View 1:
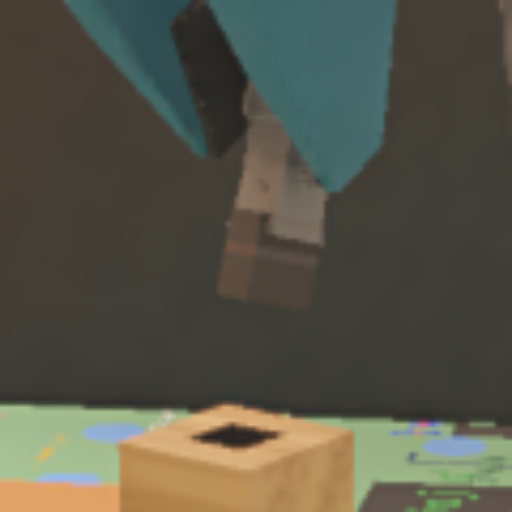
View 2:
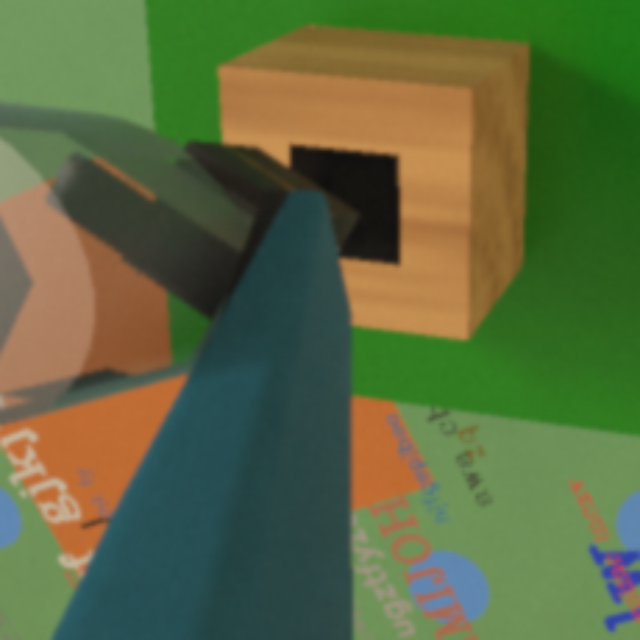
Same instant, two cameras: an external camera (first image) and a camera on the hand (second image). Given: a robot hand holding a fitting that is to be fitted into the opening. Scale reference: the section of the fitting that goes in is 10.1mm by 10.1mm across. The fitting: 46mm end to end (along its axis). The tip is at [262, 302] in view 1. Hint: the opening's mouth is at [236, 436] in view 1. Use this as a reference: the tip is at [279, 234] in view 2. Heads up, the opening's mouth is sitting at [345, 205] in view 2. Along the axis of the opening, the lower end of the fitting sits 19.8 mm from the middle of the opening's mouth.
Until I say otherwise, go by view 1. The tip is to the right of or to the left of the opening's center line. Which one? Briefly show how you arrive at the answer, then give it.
Tip at [262, 302], opening at [236, 436]
Gap along the axis ≈ 19.8 mm
Pushed straight in, it lands at [263, 432]
Its miss has a component of 27.5 px to the right
Scale that way ≈ 6.81 px/mm
Offset = 27.5 / 6.81 = 4.0 mm
Answer: Right

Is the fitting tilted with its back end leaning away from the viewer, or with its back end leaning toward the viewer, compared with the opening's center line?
Away

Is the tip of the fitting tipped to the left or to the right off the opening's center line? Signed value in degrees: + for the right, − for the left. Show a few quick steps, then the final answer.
Tip at [262, 302]
20 mm back along its center line: [287, 167]
If it were straight, that would be at [260, 168]
The difference has a component of 27.4 px to the right
At about 6.89 px/mm, that's 27.4 / 6.89 = 4.0 mm
Its back end leans asin(4.0 / 20) = 12° that way, so its tip points to the left
Answer: -12

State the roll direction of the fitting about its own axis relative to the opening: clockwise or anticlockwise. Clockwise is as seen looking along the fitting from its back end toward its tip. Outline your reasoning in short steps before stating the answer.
Across its tip, its midline runs from [232, 297] to [291, 307]
Matched to the opening, that would run from [241, 299] to [281, 305]
So it's rolled about 26° clockwise
Answer: Clockwise

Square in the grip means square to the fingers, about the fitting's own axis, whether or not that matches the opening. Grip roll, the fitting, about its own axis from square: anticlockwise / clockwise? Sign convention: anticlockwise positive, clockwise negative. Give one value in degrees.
-29

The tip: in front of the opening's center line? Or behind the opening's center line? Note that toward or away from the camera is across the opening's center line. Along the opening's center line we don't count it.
Behind

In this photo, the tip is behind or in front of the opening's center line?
Behind

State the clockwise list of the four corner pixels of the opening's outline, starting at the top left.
[183, 438], [231, 422], [288, 434], [241, 451]

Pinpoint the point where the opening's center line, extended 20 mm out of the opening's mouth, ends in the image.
[234, 304]

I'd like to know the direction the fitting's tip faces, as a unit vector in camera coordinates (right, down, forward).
[-0.18, 0.98, -0.01]

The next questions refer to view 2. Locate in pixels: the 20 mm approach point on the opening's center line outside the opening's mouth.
[257, 277]

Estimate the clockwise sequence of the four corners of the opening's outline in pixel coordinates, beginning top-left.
[289, 143], [399, 154], [400, 265], [293, 253]

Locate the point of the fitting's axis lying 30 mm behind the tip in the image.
[87, 246]

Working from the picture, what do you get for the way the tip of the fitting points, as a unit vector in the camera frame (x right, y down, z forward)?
[0.20, -0.08, 0.98]

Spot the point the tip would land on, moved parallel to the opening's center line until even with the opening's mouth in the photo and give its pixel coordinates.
[364, 167]
